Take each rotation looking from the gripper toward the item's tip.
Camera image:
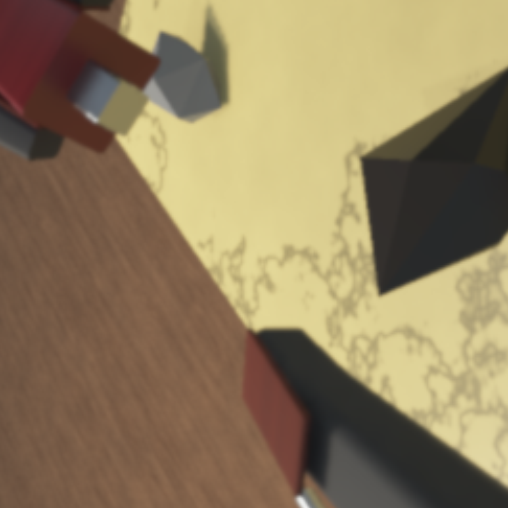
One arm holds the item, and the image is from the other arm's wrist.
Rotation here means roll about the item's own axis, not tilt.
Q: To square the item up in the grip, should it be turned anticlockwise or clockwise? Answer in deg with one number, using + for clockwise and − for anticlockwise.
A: 16
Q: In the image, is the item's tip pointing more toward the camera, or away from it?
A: toward
